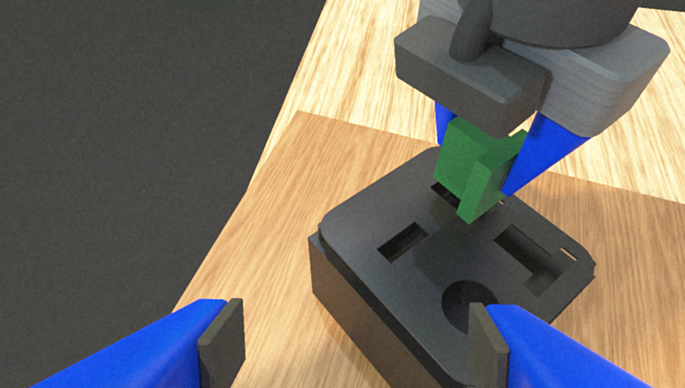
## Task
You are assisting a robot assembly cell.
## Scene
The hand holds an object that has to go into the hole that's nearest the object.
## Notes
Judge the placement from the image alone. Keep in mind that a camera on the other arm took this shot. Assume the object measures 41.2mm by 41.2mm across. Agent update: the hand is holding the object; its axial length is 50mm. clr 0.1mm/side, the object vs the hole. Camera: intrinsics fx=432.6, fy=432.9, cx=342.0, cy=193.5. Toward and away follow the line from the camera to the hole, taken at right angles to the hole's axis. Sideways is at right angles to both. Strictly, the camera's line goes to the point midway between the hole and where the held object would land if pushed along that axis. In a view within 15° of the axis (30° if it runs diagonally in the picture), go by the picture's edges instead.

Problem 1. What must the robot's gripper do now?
It's lined up and straight, so guide it straight in.
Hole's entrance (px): [461, 198]
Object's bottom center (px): [465, 188]
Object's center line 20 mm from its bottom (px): [473, 168]
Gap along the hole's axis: 10.8 mm
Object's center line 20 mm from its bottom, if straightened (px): [473, 168]
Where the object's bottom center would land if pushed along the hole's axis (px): [461, 198]
